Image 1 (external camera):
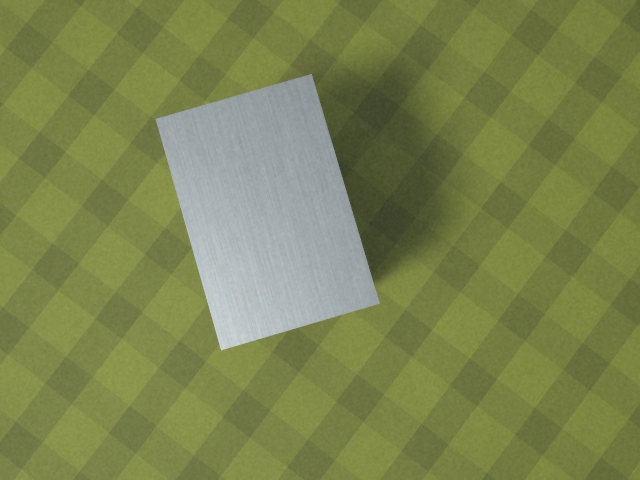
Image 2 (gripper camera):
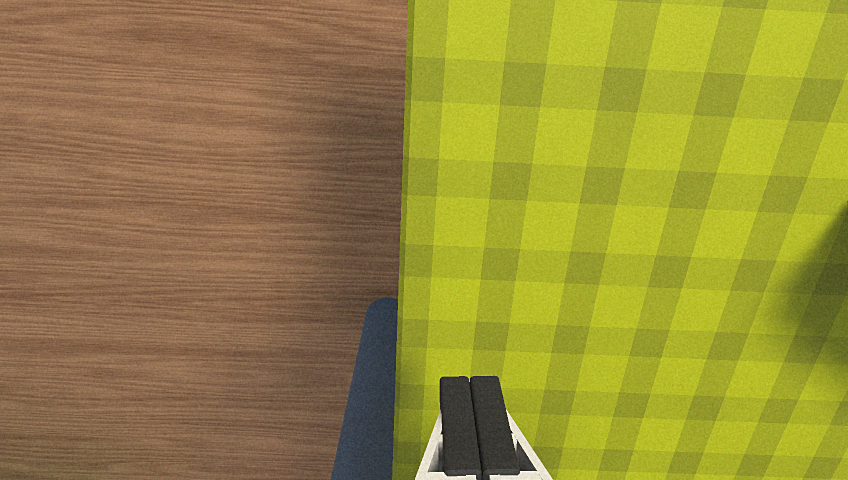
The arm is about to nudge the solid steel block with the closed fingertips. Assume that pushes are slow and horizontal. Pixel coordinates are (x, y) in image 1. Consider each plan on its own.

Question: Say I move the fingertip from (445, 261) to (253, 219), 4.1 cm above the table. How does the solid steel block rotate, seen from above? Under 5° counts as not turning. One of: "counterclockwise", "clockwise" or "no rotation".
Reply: clockwise

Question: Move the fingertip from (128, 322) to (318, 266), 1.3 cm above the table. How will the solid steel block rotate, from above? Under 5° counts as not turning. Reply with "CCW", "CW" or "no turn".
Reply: CCW

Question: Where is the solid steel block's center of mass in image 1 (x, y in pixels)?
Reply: (275, 220)

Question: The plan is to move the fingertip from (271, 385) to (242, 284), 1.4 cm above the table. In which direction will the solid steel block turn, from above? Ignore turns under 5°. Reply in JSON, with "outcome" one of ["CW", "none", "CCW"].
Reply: {"outcome": "CW"}

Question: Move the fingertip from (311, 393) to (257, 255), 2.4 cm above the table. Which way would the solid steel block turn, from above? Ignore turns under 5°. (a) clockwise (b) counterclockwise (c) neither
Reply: a

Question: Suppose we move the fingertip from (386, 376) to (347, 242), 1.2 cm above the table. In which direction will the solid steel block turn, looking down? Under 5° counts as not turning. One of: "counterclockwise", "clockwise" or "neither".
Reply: counterclockwise

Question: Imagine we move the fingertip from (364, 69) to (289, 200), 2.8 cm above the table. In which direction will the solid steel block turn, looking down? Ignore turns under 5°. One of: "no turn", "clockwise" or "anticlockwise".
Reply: anticlockwise

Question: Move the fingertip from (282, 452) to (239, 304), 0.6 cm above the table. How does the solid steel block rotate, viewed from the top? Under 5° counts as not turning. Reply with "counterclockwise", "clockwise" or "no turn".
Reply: clockwise
